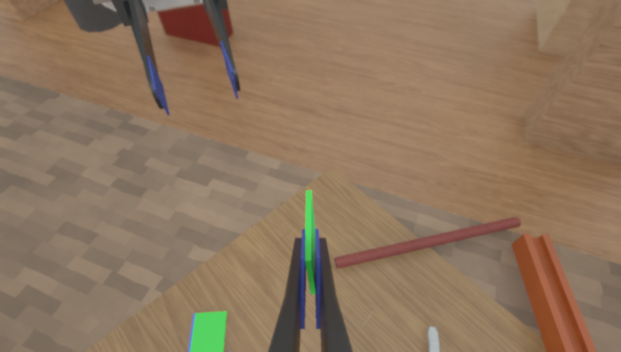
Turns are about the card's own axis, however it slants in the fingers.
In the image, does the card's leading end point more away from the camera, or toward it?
away
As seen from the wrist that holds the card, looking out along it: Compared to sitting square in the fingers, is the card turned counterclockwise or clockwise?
counterclockwise
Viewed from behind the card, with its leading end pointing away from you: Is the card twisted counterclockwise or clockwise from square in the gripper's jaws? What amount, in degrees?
counterclockwise, 4°
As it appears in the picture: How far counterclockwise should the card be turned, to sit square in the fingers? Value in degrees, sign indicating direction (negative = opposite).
-4
